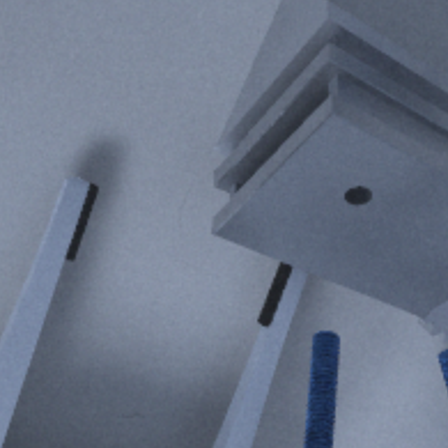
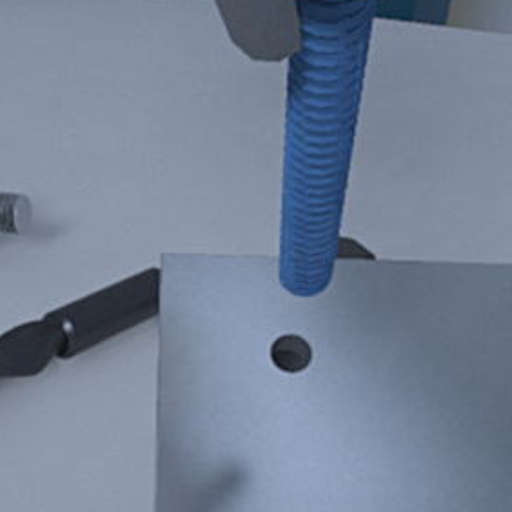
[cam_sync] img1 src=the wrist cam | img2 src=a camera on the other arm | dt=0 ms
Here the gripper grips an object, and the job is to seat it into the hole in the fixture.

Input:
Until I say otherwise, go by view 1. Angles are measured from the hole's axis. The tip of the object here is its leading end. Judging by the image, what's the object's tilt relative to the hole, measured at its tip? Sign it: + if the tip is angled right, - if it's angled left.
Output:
5°
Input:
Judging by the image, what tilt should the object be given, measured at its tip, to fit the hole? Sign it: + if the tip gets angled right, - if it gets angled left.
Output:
-5°
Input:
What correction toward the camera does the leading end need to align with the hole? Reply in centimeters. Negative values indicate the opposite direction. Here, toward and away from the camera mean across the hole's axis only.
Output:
+0.3
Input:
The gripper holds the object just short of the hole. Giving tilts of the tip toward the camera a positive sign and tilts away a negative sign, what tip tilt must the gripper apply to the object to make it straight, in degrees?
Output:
+5°
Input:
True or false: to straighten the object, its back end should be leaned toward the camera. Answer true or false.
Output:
false
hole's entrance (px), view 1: [358, 196]
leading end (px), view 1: [326, 337]
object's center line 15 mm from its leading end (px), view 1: [322, 398]
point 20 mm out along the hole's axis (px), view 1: [362, 269]
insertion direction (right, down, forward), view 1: [-0.02, -0.90, 0.43]
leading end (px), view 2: [305, 274]
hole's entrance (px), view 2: [291, 353]
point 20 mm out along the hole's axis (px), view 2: [317, 281]
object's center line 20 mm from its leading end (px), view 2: [318, 142]
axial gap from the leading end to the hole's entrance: 3.5 cm
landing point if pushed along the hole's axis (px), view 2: [263, 402]
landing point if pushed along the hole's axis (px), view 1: [322, 207]
